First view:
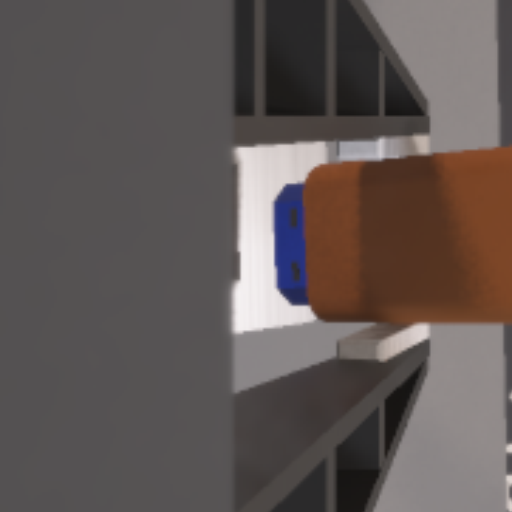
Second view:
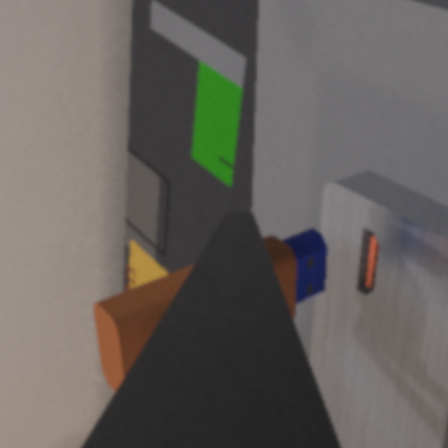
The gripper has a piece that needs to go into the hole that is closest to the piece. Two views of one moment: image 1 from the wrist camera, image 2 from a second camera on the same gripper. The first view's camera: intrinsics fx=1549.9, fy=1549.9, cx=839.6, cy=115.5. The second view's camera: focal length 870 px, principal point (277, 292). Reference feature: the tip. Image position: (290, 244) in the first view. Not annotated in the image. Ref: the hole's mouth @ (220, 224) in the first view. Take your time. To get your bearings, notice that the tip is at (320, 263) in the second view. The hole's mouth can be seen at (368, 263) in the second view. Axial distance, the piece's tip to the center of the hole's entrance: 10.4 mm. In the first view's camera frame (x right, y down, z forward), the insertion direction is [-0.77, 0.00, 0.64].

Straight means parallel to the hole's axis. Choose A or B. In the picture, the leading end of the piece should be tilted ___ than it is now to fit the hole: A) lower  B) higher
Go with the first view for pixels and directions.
B

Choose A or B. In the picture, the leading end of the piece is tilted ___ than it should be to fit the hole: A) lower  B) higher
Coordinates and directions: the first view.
A

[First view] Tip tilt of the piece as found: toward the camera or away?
As found, the tip is tilted 2° toward the camera.

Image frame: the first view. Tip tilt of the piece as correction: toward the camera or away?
As correction, the tip should be tilted 2° away from the camera.

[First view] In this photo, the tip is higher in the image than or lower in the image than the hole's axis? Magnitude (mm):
Lower, 2 mm

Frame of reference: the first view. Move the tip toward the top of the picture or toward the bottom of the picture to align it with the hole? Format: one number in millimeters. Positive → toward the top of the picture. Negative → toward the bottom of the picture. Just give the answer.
2
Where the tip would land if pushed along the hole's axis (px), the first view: (243, 239)
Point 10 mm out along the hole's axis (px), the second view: (331, 278)
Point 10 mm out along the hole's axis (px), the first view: (264, 228)
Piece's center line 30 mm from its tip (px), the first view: (457, 237)
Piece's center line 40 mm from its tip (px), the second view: (136, 340)

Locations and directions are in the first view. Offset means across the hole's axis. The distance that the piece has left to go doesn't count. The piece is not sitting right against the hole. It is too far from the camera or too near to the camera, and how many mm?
Too far from the camera, by 3 mm.
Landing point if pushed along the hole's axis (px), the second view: (358, 248)
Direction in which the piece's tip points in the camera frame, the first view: [-0.80, 0.07, 0.60]
